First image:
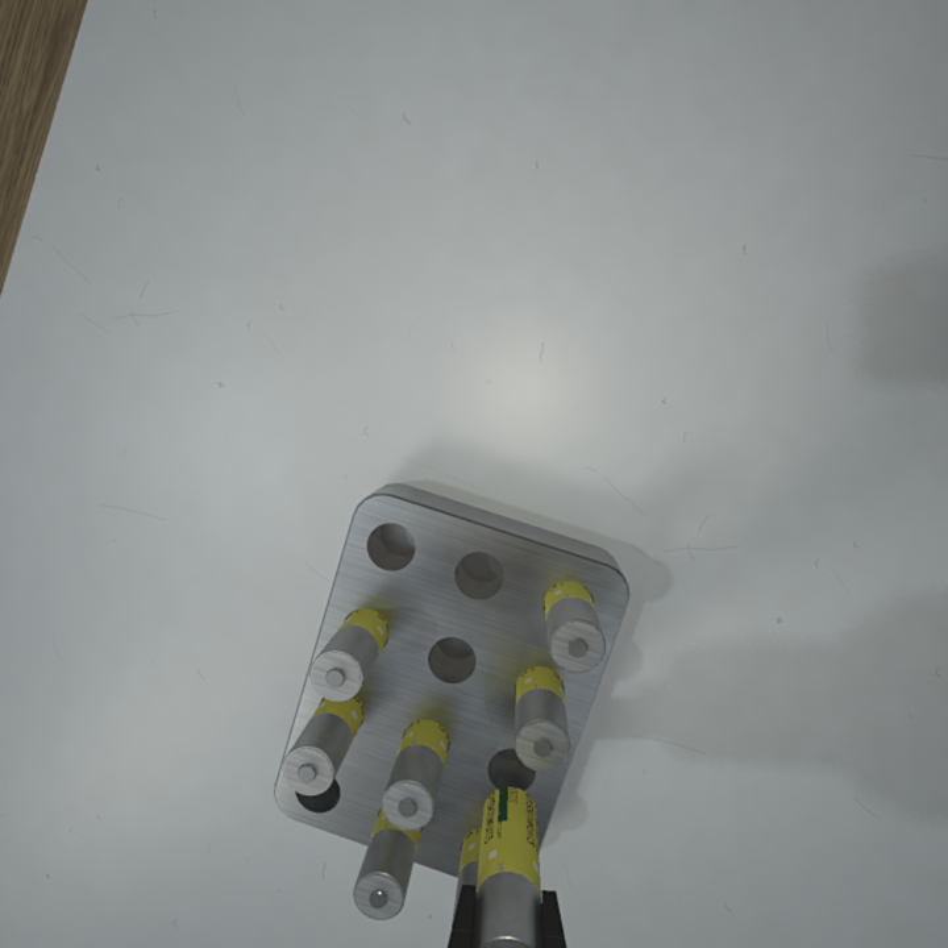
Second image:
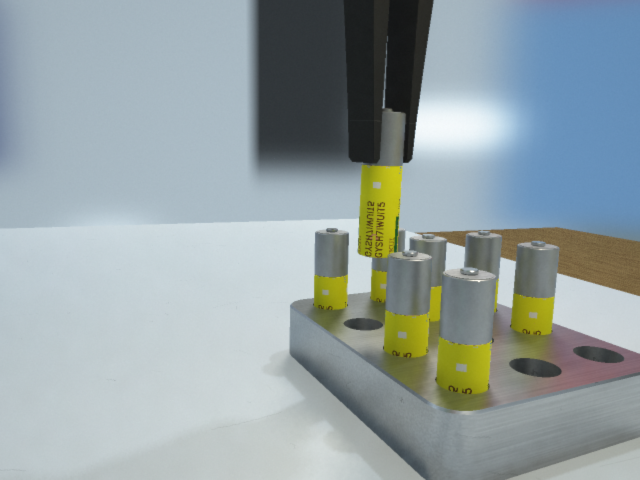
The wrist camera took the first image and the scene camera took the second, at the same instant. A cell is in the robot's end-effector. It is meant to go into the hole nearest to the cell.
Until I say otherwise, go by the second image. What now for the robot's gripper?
Shift the cell 4.3 mm to the left and 4.0 mm away from the viewer. Then push it straight in.
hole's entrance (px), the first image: [511, 771]
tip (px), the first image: [510, 811]
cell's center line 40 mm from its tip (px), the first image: [507, 931]
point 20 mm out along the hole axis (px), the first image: [510, 812]
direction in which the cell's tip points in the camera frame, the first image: [0.08, -0.08, 0.99]
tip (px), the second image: [377, 254]
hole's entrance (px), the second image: [363, 324]
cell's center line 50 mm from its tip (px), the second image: [384, 112]
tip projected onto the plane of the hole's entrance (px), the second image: [374, 328]
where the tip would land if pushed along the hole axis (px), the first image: [512, 753]
